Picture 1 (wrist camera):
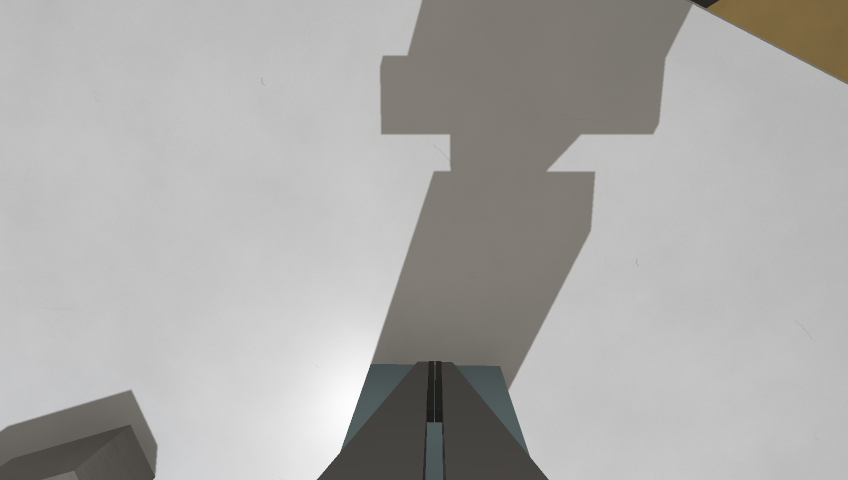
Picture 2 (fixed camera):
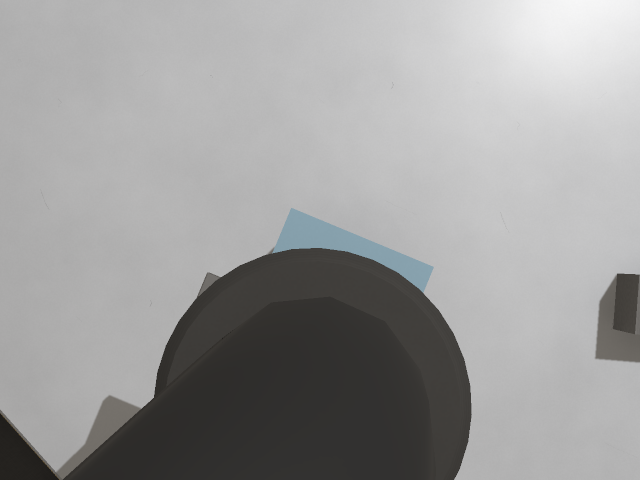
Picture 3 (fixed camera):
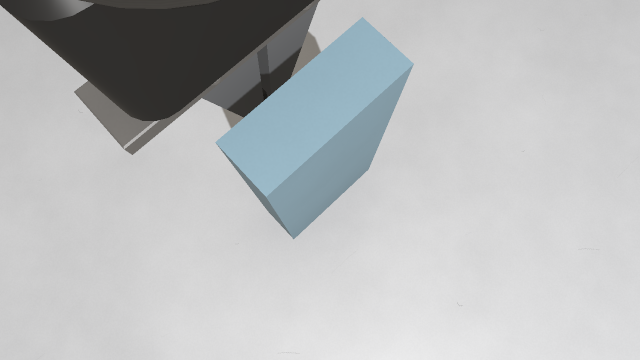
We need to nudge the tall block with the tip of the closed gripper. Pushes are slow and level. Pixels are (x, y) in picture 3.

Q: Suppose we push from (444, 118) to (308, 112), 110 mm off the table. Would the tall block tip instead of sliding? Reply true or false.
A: true
